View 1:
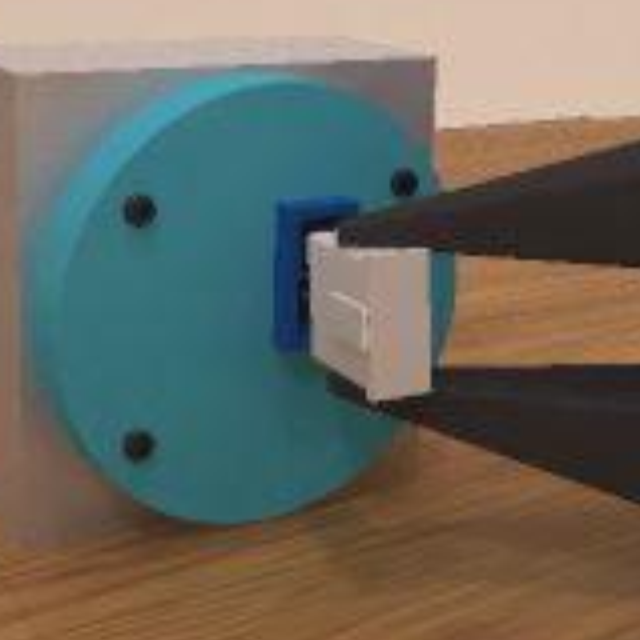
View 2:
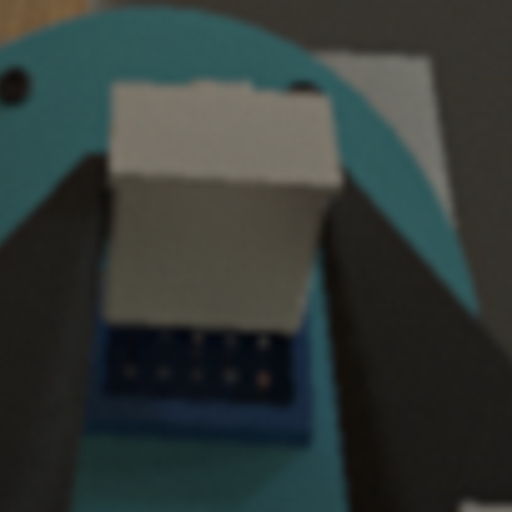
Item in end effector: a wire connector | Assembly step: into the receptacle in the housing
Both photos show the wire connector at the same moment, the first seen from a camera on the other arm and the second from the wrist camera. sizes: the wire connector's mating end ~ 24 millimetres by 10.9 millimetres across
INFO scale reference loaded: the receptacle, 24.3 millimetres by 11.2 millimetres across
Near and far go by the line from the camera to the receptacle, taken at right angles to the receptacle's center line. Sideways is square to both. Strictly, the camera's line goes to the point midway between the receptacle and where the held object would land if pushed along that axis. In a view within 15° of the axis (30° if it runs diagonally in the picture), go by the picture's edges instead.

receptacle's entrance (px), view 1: (323, 277)
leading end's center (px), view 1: (336, 293)
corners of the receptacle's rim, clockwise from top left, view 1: (300, 219), (350, 213), (345, 332), (297, 340)
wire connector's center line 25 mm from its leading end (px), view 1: (394, 322)
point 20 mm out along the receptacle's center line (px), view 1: (381, 304)
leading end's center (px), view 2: (200, 281)
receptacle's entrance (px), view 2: (197, 350)
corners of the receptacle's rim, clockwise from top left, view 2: (106, 296), (291, 306), (296, 408), (98, 396)
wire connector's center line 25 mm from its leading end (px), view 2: (222, 144)
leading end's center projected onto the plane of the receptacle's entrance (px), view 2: (198, 318)
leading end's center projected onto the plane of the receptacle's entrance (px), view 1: (307, 279)
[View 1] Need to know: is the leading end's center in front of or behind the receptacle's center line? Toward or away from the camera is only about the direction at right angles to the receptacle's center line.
in front
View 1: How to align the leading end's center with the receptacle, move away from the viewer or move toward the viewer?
away
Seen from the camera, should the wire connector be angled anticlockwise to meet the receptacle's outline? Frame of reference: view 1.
No
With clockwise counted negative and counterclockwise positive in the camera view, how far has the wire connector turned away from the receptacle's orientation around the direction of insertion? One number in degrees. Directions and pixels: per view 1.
+2°
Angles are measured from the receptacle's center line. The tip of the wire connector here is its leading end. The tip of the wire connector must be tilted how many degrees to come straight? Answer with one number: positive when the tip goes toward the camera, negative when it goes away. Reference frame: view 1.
+10°
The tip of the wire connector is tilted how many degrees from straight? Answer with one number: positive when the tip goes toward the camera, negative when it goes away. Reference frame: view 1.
-10°
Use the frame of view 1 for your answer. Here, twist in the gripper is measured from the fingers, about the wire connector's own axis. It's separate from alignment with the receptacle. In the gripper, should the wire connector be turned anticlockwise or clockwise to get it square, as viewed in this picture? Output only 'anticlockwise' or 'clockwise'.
clockwise
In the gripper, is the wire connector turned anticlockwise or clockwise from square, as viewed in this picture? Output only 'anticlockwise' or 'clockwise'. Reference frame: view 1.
anticlockwise
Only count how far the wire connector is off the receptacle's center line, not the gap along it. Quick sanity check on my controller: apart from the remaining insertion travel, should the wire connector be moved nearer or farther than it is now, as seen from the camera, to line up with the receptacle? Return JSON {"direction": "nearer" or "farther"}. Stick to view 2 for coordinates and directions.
{"direction": "nearer"}
